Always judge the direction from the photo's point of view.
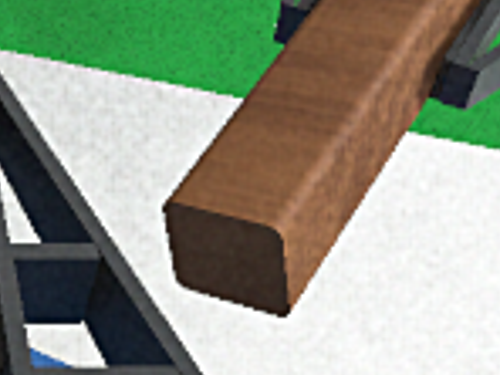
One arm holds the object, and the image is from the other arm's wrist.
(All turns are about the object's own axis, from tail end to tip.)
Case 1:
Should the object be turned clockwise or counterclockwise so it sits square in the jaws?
clockwise
